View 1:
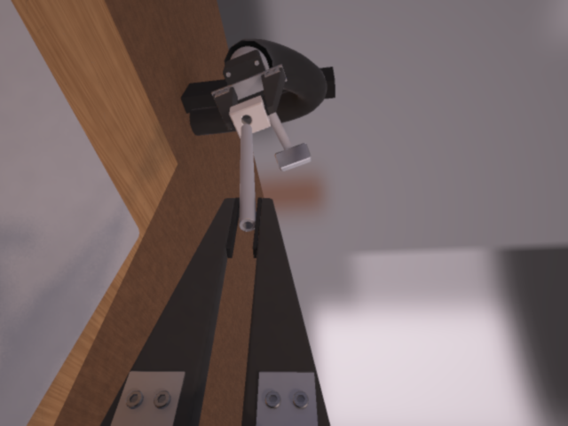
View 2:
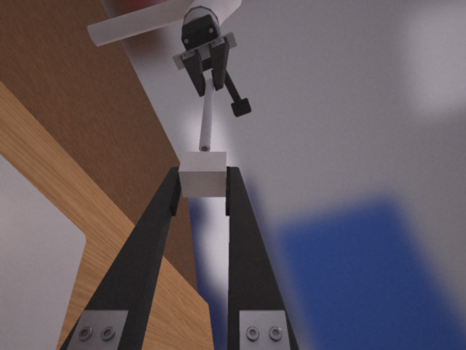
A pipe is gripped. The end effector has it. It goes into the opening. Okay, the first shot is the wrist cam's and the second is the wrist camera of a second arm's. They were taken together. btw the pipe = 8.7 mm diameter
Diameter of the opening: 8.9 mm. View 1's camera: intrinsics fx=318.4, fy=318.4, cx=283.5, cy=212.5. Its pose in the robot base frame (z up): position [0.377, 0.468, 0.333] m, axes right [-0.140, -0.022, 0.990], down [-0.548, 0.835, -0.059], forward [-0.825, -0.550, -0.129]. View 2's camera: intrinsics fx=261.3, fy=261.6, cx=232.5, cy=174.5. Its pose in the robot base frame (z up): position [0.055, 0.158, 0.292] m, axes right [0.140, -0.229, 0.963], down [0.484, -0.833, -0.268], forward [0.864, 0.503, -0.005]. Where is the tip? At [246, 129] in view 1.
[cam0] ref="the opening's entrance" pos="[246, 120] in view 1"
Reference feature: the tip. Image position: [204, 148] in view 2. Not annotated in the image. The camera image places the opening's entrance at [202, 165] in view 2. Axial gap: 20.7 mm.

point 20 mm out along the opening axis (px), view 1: [246, 128]
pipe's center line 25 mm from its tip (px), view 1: [246, 144]
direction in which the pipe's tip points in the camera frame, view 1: [-0.10, -0.63, 0.77]
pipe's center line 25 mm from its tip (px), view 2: [206, 129]
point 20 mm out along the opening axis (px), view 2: [204, 149]
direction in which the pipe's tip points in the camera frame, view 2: [0.02, 0.69, -0.72]
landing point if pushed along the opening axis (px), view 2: [202, 165]
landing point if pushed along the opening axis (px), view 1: [246, 120]
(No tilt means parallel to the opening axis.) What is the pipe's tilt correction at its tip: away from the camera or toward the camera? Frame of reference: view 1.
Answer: The tip needs 4° away from the camera.
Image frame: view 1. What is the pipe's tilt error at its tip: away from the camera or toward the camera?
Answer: The tip is off by 4° toward the camera.
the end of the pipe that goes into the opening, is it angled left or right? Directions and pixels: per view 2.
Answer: right
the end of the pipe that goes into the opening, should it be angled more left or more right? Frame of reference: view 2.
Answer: left
